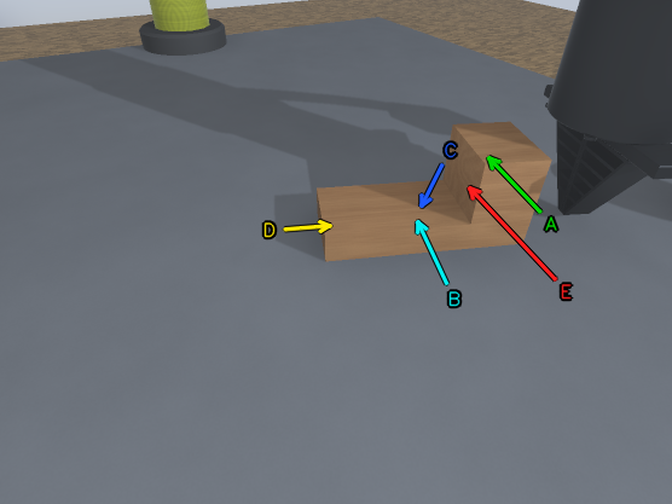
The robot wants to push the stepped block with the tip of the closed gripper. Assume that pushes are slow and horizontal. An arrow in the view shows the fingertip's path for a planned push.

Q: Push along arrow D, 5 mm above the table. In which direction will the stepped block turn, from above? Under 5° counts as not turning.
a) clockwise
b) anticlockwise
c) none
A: c
